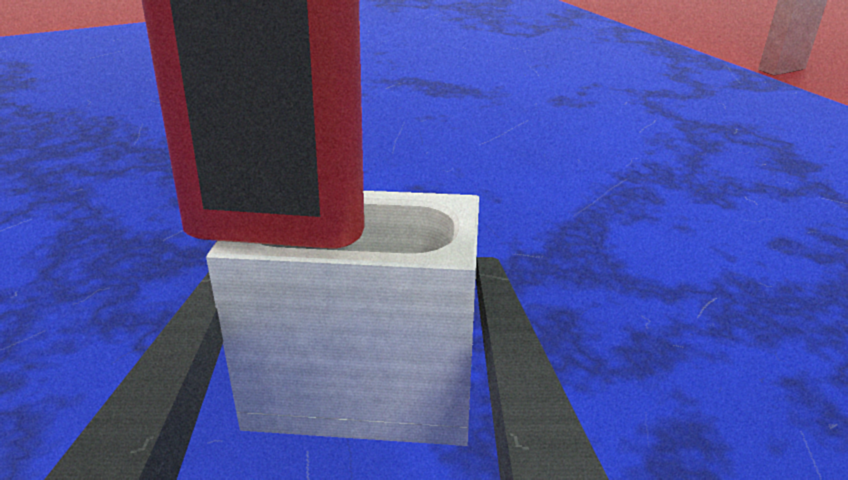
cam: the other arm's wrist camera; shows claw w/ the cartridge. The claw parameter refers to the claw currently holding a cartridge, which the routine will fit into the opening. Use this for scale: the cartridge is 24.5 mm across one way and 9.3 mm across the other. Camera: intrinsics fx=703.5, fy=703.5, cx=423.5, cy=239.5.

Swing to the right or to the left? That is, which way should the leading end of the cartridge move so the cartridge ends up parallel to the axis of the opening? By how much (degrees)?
Right, 1°
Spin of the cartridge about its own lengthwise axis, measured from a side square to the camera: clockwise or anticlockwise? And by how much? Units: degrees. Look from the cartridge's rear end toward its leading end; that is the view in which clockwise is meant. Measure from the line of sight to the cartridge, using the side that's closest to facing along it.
Clockwise, 18°
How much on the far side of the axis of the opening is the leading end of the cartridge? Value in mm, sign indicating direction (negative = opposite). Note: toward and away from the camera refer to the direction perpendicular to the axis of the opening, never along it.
-0.5
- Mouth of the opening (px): (352, 222)
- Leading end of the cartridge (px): (274, 228)
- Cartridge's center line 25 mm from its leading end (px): (256, 46)
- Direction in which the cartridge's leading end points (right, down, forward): [-0.02, 0.85, 0.53]
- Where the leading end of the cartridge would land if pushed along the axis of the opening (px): (275, 231)
